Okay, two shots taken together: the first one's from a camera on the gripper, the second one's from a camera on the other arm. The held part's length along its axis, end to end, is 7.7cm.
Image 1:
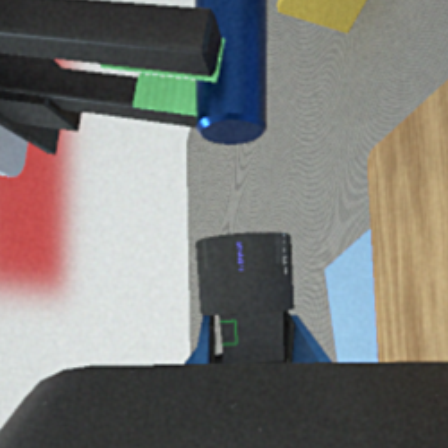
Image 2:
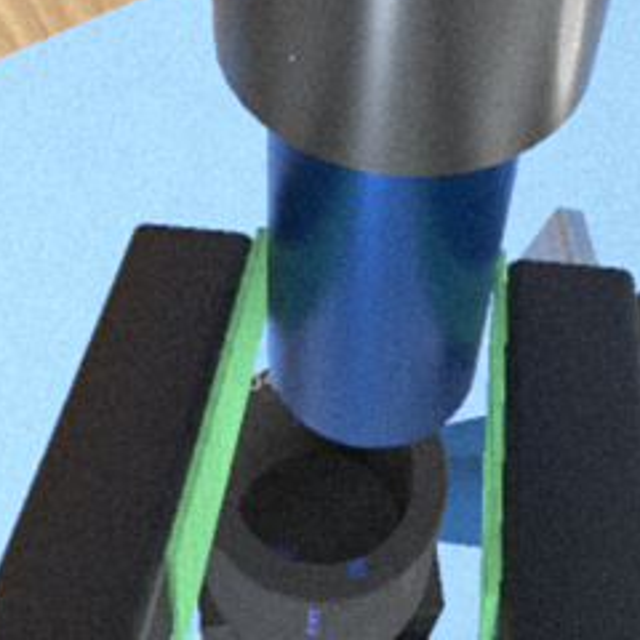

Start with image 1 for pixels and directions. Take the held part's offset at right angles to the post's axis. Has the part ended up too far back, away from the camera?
Yes
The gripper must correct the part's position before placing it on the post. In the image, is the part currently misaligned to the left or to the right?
To the right
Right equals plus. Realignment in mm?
-3.3 mm
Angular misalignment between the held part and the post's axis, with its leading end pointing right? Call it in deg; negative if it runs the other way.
-3
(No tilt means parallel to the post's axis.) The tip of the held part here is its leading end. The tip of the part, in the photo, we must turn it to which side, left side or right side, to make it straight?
right
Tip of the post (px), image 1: x=231, y=133
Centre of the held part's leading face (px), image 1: x=242, y=239
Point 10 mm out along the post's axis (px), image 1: x=231, y=169
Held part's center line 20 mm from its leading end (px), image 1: x=246, y=304
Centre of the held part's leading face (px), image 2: x=322, y=470
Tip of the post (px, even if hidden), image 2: x=371, y=355
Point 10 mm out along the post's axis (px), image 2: x=366, y=408
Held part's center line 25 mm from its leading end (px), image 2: x=316, y=552
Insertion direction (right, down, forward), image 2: [0.04, -0.73, -0.68]
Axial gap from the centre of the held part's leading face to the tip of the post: 29.7 mm
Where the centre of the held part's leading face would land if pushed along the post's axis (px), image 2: x=331, y=327
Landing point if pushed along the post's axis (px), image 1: x=242, y=138
